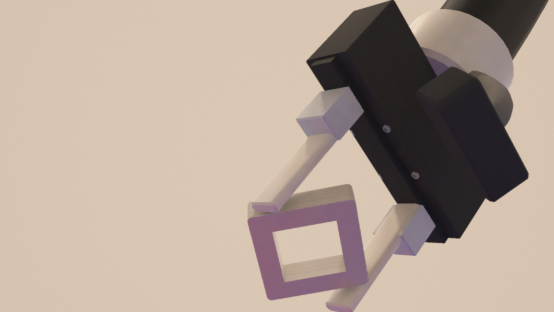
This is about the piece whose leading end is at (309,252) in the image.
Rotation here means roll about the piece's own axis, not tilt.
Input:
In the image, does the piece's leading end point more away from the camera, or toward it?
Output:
Toward
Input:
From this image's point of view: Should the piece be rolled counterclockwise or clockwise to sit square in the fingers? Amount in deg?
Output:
Counterclockwise, 21.2 degrees
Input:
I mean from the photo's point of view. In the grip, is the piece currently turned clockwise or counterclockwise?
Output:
Clockwise
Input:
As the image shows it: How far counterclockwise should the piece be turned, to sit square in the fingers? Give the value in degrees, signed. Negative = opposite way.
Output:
+21.2
